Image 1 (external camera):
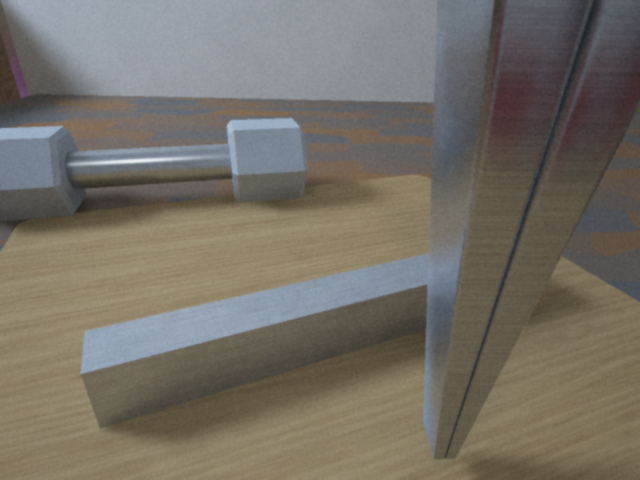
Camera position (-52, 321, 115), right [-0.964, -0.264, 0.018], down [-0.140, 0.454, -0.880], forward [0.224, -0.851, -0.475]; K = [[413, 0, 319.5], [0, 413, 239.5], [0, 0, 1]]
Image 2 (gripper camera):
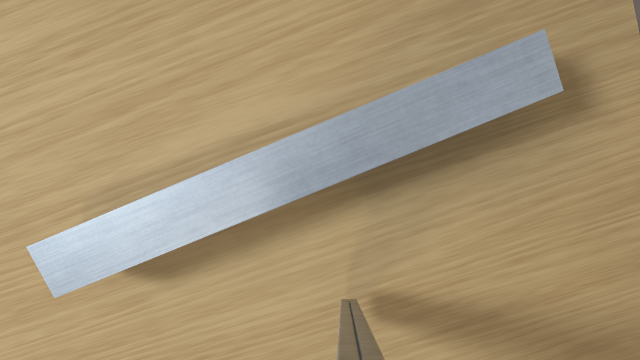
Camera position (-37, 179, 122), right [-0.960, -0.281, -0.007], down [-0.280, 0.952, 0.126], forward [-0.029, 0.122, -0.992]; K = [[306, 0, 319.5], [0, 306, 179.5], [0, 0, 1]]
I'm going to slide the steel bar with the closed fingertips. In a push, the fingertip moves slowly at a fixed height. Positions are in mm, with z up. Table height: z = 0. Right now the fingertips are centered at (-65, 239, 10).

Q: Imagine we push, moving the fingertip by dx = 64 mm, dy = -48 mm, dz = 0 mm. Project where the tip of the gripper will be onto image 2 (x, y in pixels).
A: (217, 144)

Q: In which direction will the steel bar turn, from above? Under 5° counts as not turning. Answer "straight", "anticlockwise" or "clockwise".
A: clockwise
